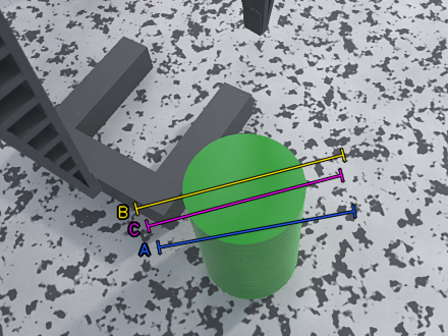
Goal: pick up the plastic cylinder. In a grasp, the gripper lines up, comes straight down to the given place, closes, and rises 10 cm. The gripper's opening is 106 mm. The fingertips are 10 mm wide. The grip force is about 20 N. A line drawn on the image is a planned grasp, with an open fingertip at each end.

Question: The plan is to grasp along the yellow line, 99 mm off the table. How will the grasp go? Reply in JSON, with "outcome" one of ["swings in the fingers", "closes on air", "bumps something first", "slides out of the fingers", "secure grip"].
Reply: {"outcome": "closes on air"}
